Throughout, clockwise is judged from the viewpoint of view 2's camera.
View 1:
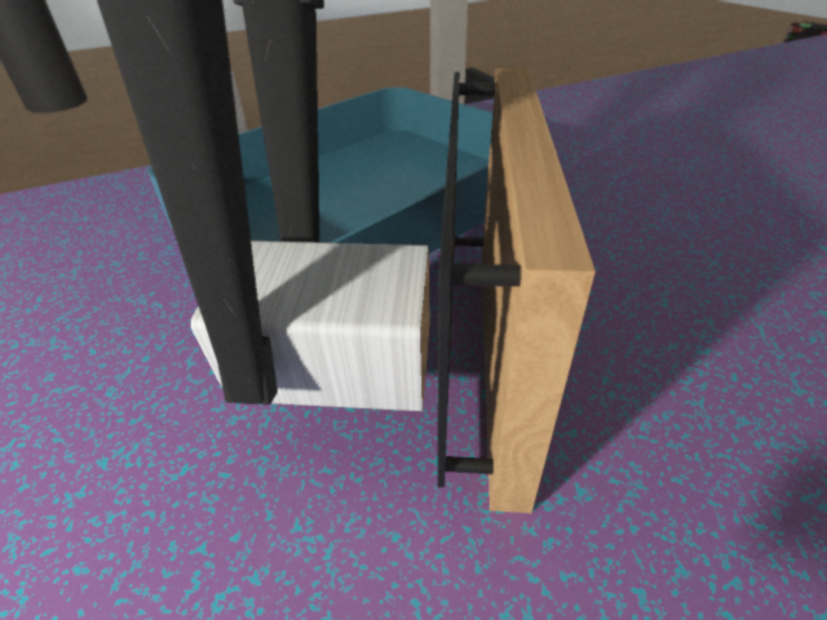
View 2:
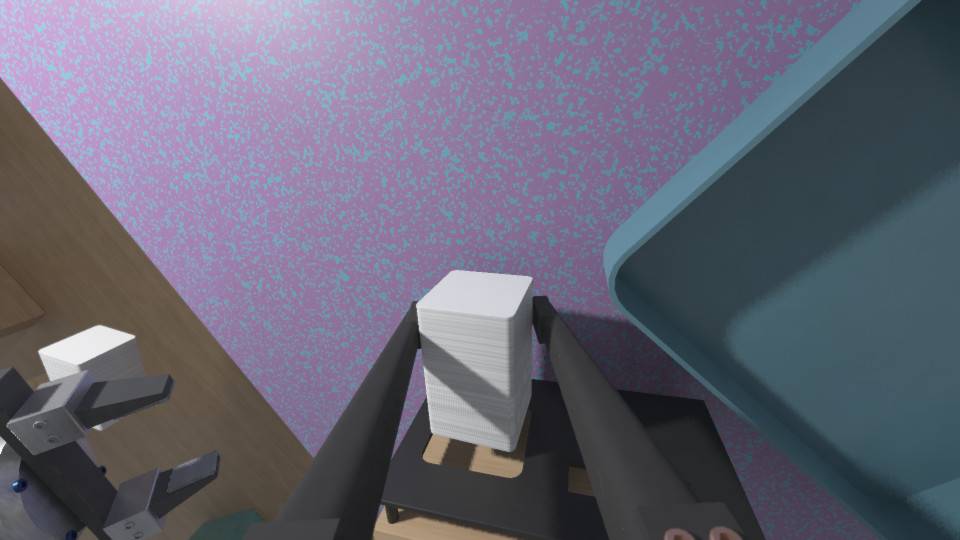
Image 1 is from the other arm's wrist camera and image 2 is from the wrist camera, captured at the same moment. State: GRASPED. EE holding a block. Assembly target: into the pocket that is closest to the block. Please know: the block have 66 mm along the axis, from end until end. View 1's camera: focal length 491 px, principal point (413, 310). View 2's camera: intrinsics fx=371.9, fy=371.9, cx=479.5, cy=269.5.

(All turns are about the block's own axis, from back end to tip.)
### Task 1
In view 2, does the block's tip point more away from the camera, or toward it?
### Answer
Away
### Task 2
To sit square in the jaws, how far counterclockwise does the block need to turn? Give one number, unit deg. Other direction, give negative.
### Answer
20
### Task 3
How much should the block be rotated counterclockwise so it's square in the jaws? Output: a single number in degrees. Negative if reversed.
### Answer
20
